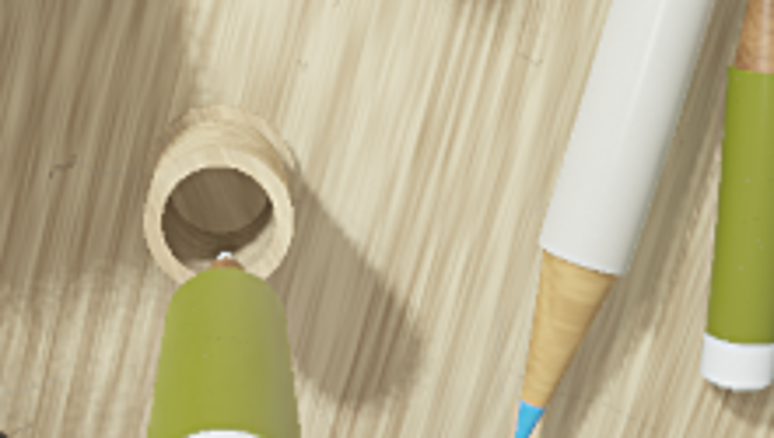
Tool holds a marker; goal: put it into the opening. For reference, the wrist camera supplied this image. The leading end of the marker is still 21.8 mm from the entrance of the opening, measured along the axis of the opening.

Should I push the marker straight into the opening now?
Yes. It's lined up and straight, so push it straight in.
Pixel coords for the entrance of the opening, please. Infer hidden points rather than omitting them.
[218, 222]
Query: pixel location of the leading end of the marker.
[226, 256]
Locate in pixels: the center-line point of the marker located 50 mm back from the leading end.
[225, 376]
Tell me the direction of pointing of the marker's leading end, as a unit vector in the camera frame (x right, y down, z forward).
[0.01, -0.34, 0.94]
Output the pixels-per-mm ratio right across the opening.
6.5
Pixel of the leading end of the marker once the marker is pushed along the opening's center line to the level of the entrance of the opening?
[226, 221]
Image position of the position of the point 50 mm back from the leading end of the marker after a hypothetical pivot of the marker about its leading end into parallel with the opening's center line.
[225, 376]
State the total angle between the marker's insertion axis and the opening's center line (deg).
0 deg
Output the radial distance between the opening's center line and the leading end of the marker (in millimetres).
1.2 mm
